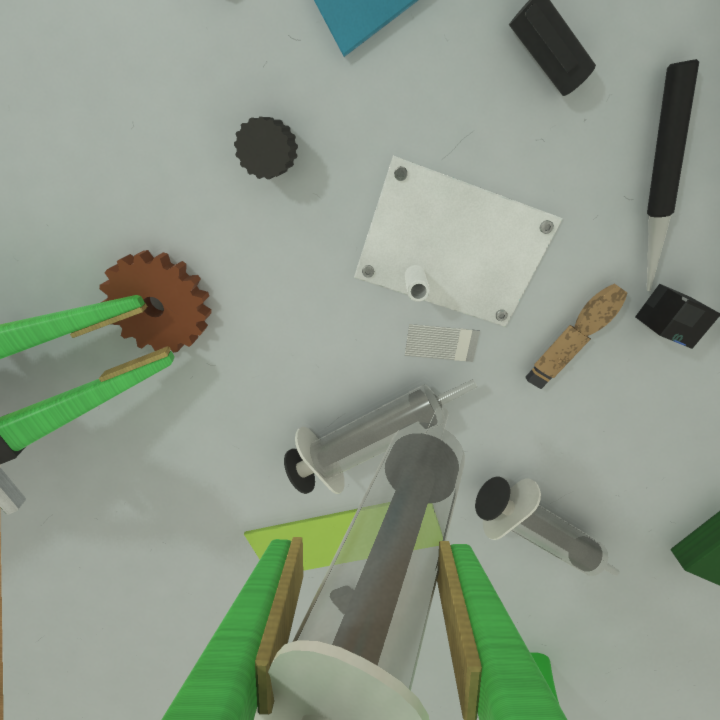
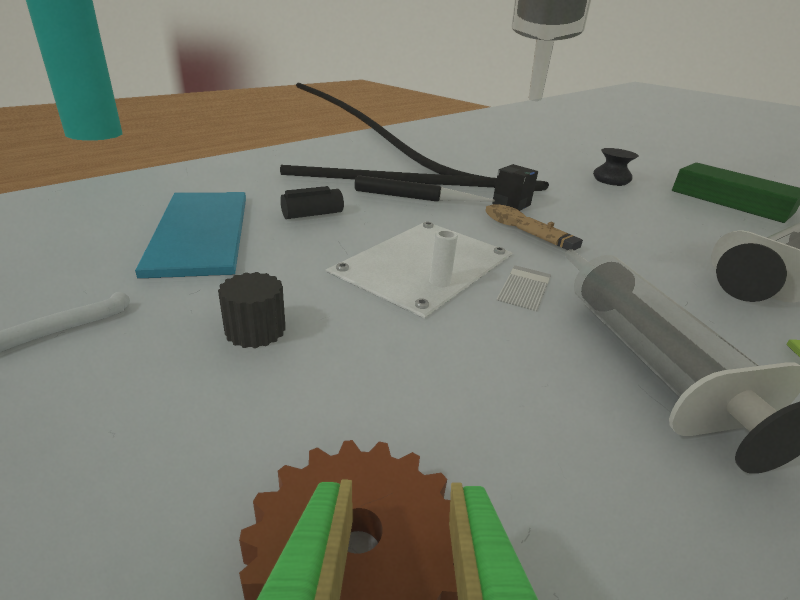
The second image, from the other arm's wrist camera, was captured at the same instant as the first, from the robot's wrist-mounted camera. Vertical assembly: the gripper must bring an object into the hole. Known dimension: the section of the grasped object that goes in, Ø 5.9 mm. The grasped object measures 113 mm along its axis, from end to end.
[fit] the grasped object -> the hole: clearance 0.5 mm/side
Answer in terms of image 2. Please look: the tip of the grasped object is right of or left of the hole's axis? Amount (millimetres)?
Right, 24.9 mm
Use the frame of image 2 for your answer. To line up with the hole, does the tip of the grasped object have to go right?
No
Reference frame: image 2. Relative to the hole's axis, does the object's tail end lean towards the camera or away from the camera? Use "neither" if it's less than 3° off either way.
Towards
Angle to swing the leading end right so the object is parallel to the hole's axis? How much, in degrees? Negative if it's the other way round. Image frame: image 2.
-3.0
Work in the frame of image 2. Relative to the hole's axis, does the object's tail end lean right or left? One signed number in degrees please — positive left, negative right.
+3.0
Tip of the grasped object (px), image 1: [441, 412]
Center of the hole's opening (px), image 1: [418, 291]
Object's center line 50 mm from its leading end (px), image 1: [404, 517]
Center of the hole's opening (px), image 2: [446, 234]
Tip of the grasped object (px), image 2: [535, 98]
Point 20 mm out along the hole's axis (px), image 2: [452, 188]
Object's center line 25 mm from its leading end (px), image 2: [548, 21]
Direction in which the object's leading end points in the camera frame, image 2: [0.05, 0.66, 0.75]
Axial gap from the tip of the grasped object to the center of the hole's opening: 56.4 mm
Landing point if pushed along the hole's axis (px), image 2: [505, 241]
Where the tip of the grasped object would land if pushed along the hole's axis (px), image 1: [426, 342]
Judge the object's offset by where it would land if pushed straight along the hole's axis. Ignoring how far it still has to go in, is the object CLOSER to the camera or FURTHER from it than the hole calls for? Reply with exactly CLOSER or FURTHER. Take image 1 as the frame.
FURTHER
